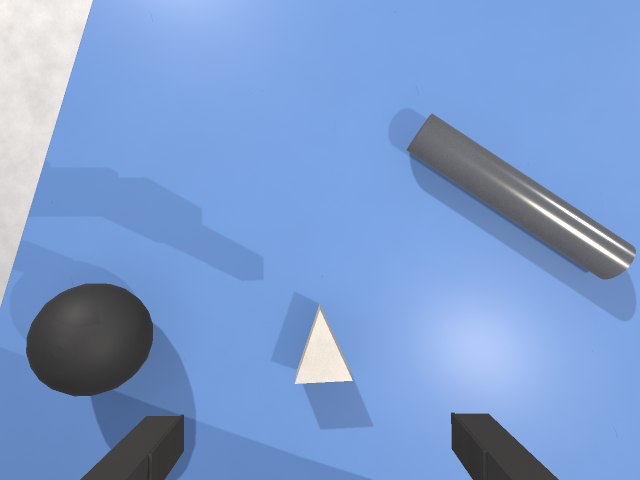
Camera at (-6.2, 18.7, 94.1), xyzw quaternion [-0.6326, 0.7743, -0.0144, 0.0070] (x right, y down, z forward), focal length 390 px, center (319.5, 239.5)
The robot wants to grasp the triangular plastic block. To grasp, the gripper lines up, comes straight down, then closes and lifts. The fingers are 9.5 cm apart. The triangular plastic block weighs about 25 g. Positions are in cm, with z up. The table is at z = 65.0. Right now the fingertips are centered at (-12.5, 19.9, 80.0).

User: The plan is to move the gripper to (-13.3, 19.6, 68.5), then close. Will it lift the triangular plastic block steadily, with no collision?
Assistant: No

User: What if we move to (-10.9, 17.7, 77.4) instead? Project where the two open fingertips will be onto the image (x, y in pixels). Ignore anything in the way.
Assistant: (250, 357) and (473, 355)

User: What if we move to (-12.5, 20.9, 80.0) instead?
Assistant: (157, 438) and (424, 435)

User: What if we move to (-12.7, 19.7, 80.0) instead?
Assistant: (192, 439) and (459, 436)

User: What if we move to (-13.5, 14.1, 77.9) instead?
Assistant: (346, 405) and (576, 403)
